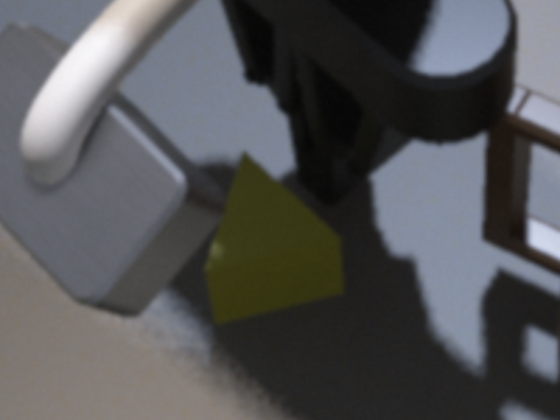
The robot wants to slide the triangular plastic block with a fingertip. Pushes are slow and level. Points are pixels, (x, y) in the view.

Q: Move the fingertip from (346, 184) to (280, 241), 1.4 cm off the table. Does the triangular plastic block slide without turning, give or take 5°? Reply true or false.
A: true
